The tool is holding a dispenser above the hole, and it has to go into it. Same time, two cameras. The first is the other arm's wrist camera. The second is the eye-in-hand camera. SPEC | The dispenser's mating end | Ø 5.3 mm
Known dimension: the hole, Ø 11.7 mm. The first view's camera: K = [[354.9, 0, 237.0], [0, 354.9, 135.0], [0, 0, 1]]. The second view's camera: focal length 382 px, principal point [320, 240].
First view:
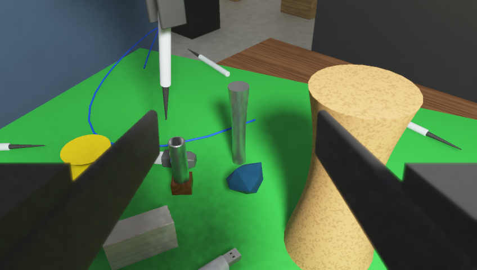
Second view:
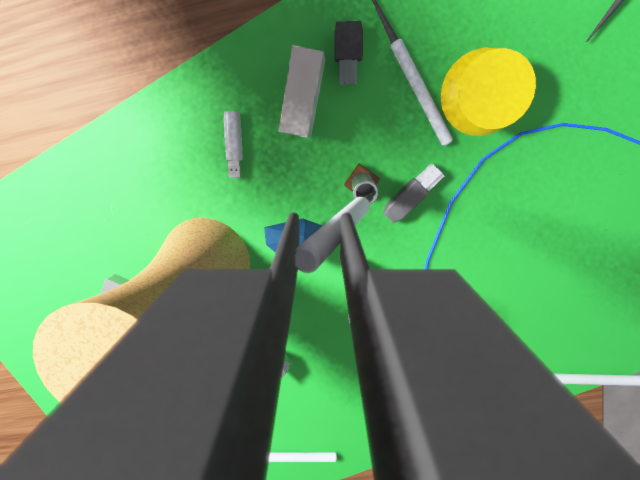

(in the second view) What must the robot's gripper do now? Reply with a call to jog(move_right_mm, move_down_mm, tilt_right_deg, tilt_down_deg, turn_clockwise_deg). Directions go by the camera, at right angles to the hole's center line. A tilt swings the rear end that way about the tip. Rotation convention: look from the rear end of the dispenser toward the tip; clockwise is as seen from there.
jog(-3.6, 4.5, 14, 0, 0)
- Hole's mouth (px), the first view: [176, 141]
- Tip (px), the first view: [166, 119]
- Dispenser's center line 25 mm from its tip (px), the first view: [165, 96]
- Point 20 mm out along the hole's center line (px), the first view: [173, 121]
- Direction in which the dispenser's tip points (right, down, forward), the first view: [-0.14, 0.66, 0.74]
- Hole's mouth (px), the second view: [365, 193]
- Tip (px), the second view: [375, 191]
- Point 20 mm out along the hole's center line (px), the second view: [368, 199]
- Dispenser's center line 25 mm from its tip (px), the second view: [366, 200]
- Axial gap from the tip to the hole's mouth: 0.022 m
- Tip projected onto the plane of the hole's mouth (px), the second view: [372, 185]
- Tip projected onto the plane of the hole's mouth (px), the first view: [169, 141]
